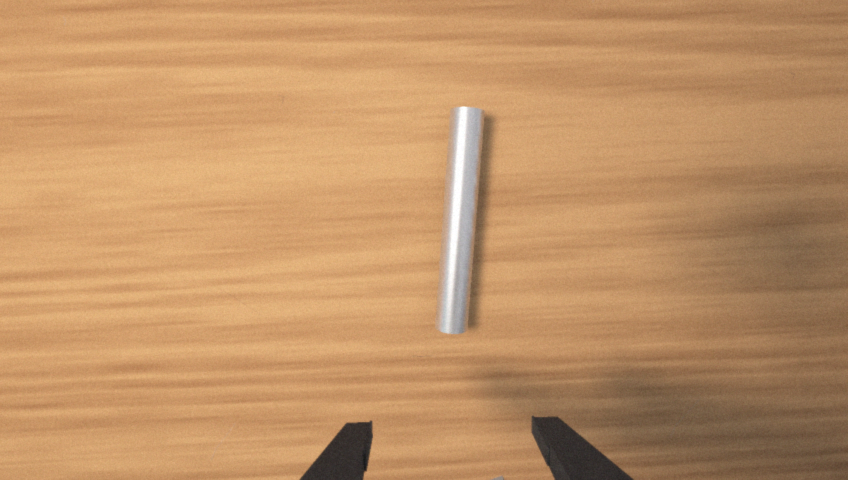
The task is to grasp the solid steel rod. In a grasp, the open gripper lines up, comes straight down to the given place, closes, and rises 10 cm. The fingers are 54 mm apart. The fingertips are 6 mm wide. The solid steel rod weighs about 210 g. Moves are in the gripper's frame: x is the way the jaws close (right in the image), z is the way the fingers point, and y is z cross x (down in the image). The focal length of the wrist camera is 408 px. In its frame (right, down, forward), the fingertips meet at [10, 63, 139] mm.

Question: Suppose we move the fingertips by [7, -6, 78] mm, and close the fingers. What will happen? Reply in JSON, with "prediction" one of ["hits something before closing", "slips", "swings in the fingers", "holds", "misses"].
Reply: {"prediction": "slips"}

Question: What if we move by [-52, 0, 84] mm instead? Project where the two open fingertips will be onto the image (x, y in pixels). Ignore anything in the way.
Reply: [293, 341] and [393, 338]

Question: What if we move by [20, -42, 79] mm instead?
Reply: [425, 262] and [529, 260]
